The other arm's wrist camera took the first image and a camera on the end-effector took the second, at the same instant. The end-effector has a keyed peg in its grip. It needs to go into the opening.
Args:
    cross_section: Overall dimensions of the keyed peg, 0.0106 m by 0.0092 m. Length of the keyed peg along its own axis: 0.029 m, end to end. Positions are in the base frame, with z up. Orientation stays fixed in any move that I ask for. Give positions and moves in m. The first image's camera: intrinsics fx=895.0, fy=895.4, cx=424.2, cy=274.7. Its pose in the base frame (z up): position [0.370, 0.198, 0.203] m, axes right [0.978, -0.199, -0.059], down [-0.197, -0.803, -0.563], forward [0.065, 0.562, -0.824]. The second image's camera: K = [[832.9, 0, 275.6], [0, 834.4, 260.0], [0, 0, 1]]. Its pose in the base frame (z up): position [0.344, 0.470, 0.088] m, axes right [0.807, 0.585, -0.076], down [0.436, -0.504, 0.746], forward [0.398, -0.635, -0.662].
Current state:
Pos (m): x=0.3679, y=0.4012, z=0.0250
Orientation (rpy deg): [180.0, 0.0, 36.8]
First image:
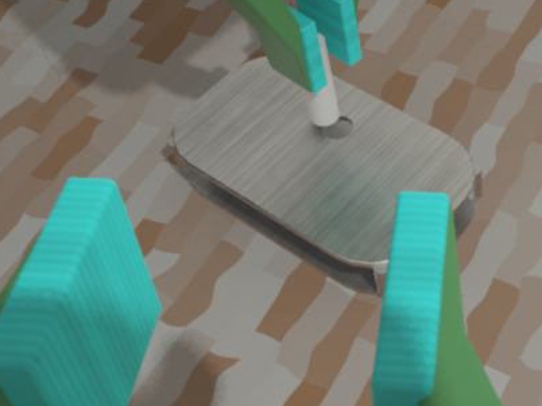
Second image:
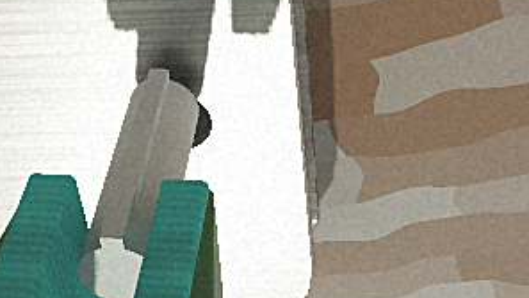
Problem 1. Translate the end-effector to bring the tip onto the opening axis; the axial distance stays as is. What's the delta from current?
x=0.0033, y=-0.0034, z=0.0000

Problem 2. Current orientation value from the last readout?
[180.0, 0.0, 36.8]

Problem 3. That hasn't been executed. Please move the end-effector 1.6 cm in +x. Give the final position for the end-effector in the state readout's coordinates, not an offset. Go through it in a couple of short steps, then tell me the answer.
Now at x=0.3679, y=0.4012, z=0.0250
Move by x=0.0160, y=0.0000, z=0.0000
x: 0.3679 + 0.0160 = 0.3839
y: 0.4012 + 0.0000 = 0.4012
z: 0.0250 + 0.0000 = 0.0250
Final answer: x=0.3839, y=0.4012, z=0.0250
